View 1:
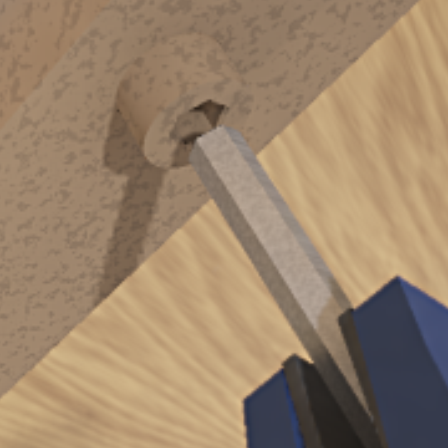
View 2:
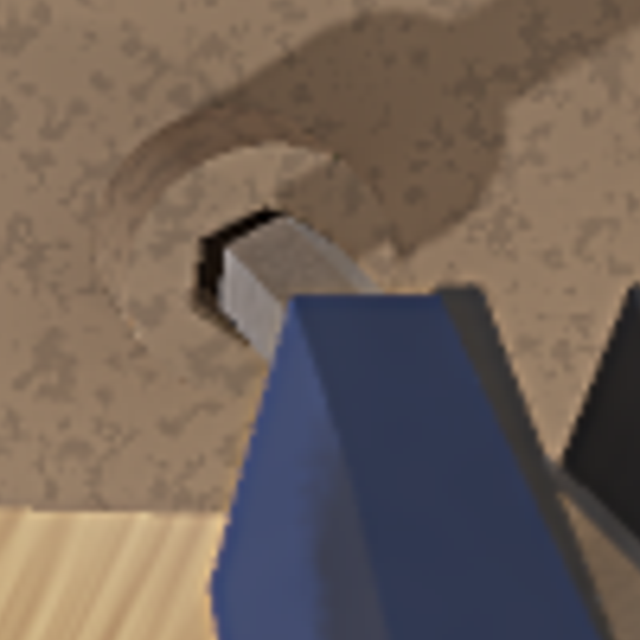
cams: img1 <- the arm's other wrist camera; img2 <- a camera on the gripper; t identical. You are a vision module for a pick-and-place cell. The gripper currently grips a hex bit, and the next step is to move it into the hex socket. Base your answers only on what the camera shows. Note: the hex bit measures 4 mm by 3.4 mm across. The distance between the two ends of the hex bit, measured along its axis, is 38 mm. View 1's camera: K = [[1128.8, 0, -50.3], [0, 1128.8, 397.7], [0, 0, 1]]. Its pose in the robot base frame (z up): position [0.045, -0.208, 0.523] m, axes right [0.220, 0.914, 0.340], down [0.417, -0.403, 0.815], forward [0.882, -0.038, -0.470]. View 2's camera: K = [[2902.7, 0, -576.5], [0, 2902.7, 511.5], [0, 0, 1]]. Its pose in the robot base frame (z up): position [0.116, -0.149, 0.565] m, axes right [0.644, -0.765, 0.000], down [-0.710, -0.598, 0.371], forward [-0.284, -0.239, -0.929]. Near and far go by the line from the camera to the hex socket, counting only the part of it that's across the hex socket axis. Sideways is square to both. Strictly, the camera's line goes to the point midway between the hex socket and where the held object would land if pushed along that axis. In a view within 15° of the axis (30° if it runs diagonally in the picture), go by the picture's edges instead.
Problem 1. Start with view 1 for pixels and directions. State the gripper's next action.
It's lined up and straight, so guide it straight in.
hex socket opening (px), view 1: x=198, y=125
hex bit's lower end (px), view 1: x=211, y=142
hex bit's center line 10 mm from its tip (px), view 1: x=278, y=248
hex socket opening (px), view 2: x=259, y=273
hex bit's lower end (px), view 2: x=275, y=273
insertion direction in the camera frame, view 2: [0.00, -0.37, 0.93]
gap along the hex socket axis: 1.6 mm
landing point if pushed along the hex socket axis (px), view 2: x=262, y=258
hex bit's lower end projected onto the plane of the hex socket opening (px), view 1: x=202, y=127
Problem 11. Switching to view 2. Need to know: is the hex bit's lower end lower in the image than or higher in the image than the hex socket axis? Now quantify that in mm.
0.5 mm higher
